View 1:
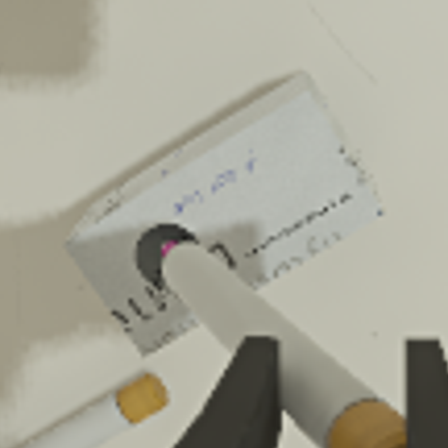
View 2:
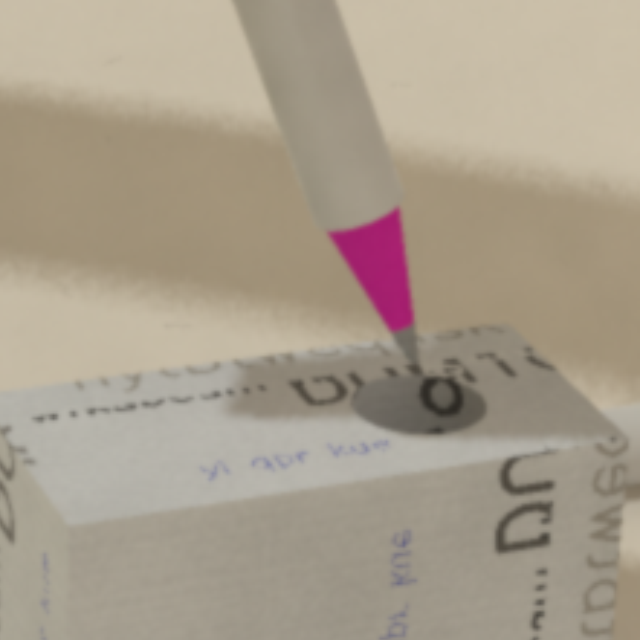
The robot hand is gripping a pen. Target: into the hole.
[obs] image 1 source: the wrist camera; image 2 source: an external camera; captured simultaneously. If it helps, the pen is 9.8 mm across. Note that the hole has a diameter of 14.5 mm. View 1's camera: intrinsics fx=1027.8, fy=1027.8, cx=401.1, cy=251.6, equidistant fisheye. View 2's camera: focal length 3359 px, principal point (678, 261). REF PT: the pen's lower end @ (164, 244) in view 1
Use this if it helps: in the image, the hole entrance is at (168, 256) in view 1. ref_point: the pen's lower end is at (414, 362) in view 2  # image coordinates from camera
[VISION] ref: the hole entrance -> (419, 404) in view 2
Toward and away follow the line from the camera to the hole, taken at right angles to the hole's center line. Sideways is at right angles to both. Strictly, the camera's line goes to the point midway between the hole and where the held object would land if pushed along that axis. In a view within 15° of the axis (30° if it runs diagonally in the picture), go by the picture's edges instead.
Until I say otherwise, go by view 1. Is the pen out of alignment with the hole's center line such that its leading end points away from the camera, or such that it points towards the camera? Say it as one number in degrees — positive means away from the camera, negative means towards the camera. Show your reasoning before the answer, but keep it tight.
Leading end at (164, 244)
50 mm back along its center line: (240, 319)
If it were straight, that would be at (126, 339)
The difference has a component of 52.2 px towards the camera
At about 5.87 px/mm, that's 52.2 / 5.87 = 8.9 mm
Its tail end leans asin(8.9 / 50) = 10° that way, so its leading end points away from the camera
Final answer: 10

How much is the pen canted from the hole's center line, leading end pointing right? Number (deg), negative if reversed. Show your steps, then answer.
Leading end at (164, 244)
50 mm back along its center line: (240, 319)
If it were straight, that would be at (126, 339)
The difference has a component of 99.4 px right
At about 6.34 px/mm, that's 99.4 / 6.34 = 15.7 mm
Its tail end leans asin(15.7 / 50) = 18° that way, so its leading end points left
Final answer: -18

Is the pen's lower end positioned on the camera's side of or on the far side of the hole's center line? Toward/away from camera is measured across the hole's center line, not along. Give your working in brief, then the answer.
View 1: leading end at (164, 244), hole at (168, 256)
View 2: leading end at (414, 362), hole at (419, 404)
Let g be the gap along the axis, d the offset away from view 1's camera, and s the offset to the right in view 1
s ≈ -1.8 mm
In view 1 it looks -1.9 mm out along the axis: 0.33 g + 0.94 d + 0.01 s = -1.9
In view 2 it looks 4.4 mm out along the axis: 0.9 g + 0.38 d + 0.22 s = 4.4
Solving: g = 7.2 mm, d = -4.5 mm
Final answer: Camera's side
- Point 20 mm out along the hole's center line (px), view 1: (156, 288)
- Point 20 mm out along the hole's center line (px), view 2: (429, 231)
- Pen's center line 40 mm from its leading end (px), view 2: (289, 14)
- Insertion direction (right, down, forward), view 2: [-0.08, 0.92, 0.39]
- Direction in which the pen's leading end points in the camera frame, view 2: [0.28, 0.88, 0.39]
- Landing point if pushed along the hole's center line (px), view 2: (411, 423)
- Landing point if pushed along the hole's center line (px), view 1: (168, 234)
